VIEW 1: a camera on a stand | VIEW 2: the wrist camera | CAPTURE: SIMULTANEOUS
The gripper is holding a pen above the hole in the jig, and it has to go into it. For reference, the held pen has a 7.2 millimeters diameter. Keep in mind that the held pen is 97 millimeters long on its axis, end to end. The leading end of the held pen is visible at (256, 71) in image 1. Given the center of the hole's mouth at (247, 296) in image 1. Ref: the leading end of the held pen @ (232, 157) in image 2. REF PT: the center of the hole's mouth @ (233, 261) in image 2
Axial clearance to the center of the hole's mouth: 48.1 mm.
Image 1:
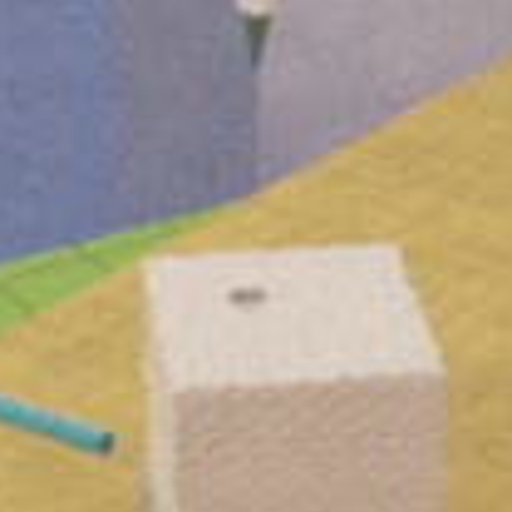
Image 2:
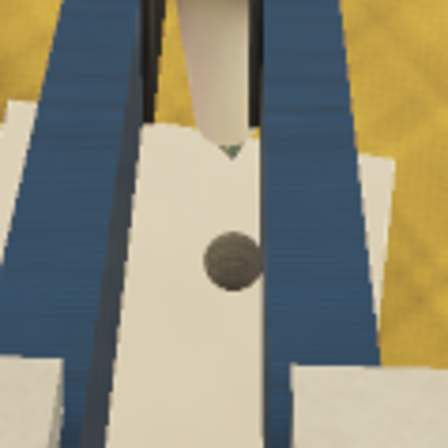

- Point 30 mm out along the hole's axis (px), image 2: (234, 190)
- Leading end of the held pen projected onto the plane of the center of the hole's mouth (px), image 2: (230, 277)
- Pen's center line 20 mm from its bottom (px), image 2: (224, 92)
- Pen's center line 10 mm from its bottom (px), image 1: (256, 22)
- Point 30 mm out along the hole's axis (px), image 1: (245, 158)
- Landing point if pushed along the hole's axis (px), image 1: (258, 295)
